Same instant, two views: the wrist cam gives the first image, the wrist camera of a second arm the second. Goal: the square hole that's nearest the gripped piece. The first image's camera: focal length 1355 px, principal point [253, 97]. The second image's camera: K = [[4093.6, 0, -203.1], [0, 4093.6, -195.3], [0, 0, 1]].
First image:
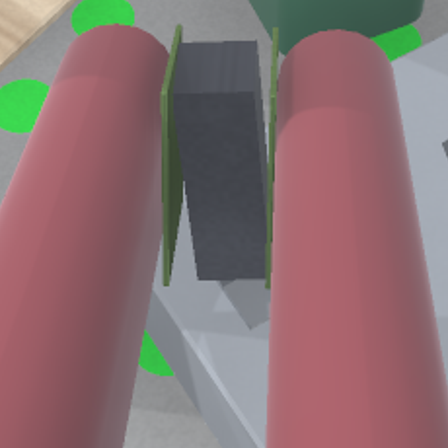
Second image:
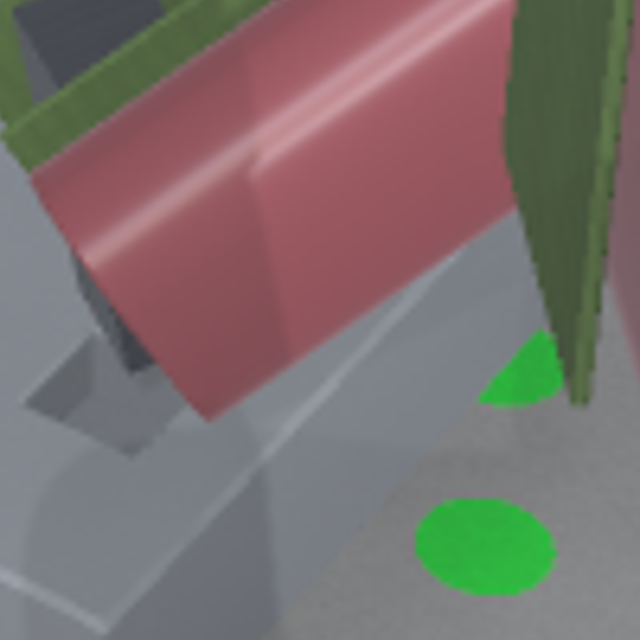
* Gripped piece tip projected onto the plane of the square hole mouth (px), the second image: [154, 412]
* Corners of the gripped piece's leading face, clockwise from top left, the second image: [79, 290], [192, 242], [243, 326], [128, 375]
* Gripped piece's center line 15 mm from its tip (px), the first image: [226, 162]
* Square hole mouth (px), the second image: [113, 389]
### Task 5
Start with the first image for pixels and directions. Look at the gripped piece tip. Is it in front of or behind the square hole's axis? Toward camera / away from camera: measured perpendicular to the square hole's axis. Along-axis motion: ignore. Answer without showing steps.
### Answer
In front
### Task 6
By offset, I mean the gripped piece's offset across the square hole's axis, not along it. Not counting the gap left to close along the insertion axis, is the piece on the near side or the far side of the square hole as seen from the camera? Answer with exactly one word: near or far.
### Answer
near
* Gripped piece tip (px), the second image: [160, 308]
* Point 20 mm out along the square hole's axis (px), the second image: [124, 172]
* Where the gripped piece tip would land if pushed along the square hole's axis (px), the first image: [237, 291]
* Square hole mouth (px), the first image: [263, 279]
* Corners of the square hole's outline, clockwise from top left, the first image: [212, 269], [273, 235], [314, 289], [251, 325]
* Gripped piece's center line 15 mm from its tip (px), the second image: [129, 166]
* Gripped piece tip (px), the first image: [236, 252]
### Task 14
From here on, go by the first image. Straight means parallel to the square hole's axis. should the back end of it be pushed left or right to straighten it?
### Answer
right
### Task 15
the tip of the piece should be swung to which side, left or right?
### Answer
left
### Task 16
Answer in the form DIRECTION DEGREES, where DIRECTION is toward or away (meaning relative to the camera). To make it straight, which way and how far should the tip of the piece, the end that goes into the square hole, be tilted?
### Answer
away 14
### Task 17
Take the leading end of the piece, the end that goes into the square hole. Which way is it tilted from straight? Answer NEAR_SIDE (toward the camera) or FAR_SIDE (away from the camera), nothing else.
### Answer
NEAR_SIDE
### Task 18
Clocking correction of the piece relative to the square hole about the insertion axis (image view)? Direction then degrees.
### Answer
CCW 34 deg
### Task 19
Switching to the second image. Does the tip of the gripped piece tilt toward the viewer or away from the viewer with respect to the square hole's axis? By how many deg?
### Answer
10° away
